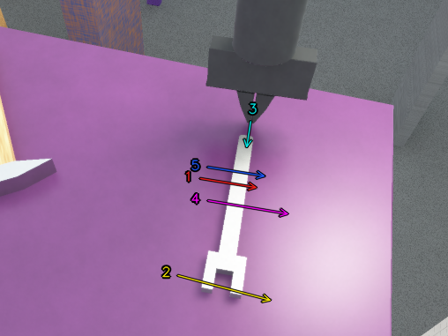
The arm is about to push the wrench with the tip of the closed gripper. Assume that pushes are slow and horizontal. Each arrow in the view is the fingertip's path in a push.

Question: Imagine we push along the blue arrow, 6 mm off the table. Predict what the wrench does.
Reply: It slides, and turns clockwise by about 20° (seen from above).
